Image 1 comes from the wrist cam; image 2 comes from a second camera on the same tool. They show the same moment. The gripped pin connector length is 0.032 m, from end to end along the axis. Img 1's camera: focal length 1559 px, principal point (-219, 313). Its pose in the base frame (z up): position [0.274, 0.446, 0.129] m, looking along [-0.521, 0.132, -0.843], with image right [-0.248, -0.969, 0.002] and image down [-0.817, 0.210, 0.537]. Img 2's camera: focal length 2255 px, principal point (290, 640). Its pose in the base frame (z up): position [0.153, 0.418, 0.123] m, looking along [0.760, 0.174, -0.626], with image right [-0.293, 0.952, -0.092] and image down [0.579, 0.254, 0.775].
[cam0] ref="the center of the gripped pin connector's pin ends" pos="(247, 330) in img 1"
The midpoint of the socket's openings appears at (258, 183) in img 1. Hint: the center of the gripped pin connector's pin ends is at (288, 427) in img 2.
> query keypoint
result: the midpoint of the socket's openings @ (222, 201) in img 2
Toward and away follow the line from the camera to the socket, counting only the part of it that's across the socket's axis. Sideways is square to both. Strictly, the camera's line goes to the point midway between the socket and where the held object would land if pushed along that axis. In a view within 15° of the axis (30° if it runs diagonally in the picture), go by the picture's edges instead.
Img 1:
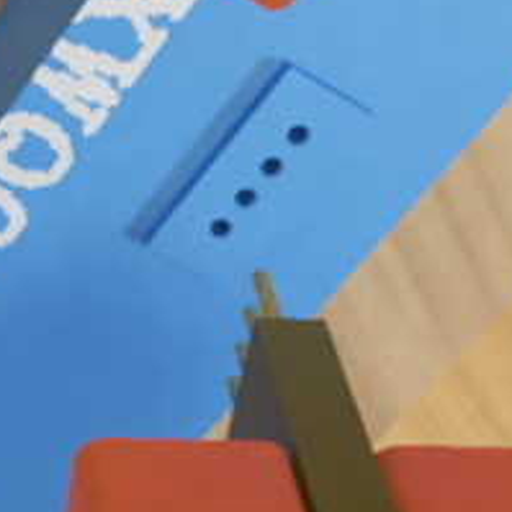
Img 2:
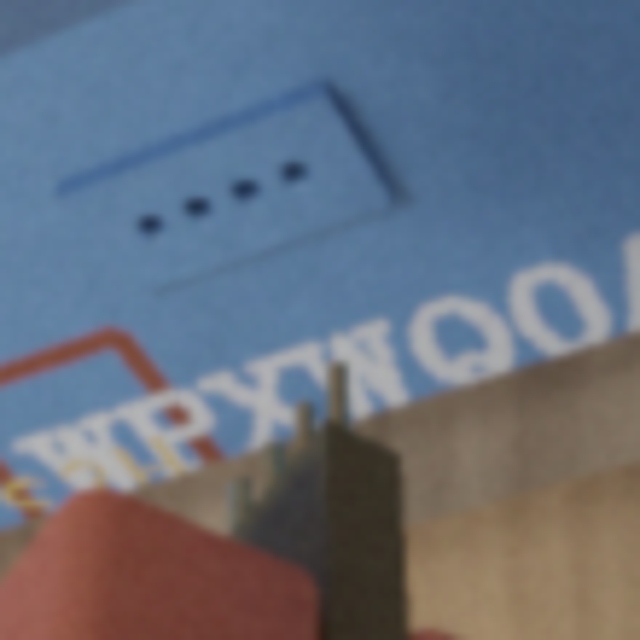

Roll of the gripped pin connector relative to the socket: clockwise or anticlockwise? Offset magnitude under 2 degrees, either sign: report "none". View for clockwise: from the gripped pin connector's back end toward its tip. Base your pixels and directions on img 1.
Anticlockwise
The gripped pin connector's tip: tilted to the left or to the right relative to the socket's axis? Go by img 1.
Right
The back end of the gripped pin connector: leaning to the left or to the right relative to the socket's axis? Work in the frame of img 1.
Left
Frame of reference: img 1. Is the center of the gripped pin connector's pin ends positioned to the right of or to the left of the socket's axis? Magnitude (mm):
4.3 mm left
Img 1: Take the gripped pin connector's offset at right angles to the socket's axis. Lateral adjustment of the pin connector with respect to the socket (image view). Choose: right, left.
Right
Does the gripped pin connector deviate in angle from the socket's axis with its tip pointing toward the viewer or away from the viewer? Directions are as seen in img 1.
Toward
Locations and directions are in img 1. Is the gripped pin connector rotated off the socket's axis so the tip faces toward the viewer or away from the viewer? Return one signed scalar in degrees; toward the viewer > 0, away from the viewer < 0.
4
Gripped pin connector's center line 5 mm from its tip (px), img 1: (265, 389)
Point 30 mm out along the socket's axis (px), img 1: (425, 483)
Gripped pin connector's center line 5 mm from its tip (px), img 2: (288, 509)
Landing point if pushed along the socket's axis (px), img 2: (316, 212)
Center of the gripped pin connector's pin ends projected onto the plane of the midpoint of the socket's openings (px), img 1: (192, 211)
